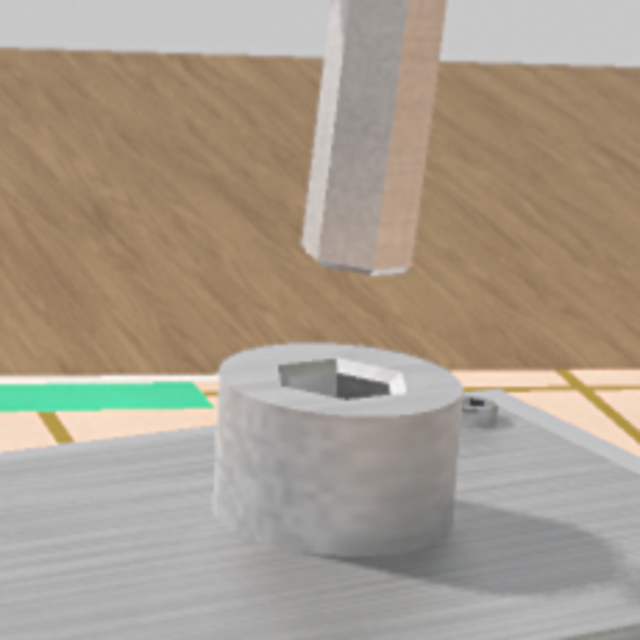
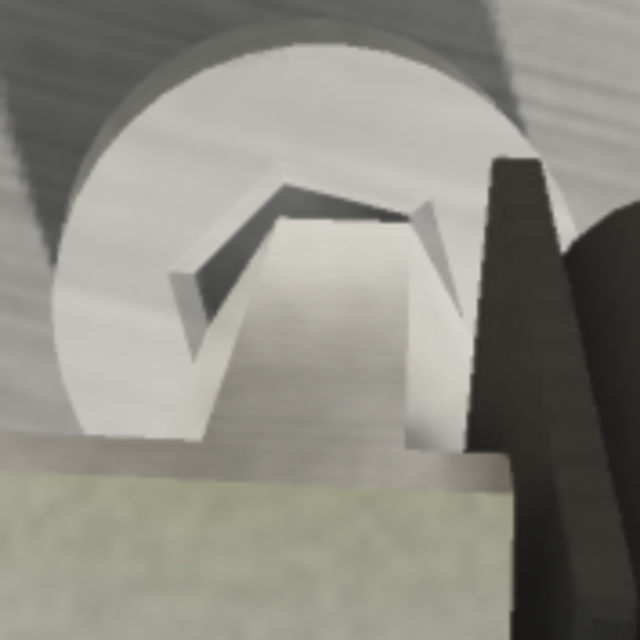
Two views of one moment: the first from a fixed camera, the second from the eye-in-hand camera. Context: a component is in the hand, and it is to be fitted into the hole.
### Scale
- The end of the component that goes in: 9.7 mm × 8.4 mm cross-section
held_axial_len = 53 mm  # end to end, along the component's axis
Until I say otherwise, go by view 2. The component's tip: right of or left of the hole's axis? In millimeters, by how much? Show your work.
Tip at (340, 330), hole at (319, 309)
Gap along the axis ≈ 10.6 mm
Pushed straight in, it lands at (326, 284)
Its miss has a component of 7.1 px right
Scale that way ≈ 25.07 px/mm
Offset = 7.1 / 25.07 = 0.3 mm
Final answer: 0.3 mm right
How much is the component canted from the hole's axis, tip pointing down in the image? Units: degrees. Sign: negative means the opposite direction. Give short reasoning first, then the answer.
Tip at (340, 330)
30 mm back along its center line: (316, 490)
If it were straight, that would be at (395, 515)
The difference has a component of 23.3 px up in the image
At about 34.38 px/mm, that's 23.3 / 34.38 = 0.7 mm
Its back end leans asin(0.7 / 30) = 1° that way, so its tip points down in the image
Final answer: +1
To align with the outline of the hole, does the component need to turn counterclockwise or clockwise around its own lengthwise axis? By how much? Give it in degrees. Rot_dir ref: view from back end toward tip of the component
13° clockwise
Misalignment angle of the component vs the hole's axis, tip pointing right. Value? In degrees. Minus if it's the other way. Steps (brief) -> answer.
Tip at (340, 330)
30 mm back along its center line: (316, 490)
If it were straight, that would be at (395, 515)
The difference has a component of 79.1 px left
At about 35.41 px/mm, that's 79.1 / 35.41 = 2.2 mm
Its back end leans asin(2.2 / 30) = 4° that way, so its tip points right
Final answer: +4
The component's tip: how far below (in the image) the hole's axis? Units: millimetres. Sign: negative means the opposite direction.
-1.0
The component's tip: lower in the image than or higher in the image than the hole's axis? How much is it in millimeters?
1.0 mm higher
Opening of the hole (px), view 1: (341, 378)
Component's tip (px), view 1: (355, 263)
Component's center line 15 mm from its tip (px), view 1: (378, 88)
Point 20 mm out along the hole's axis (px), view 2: (345, 407)
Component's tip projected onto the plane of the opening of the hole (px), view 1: (348, 382)
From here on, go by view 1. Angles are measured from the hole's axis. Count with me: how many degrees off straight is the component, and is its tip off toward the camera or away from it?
2 degrees, toward the camera.
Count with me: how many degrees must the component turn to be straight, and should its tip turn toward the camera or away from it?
2 degrees, away from the camera.
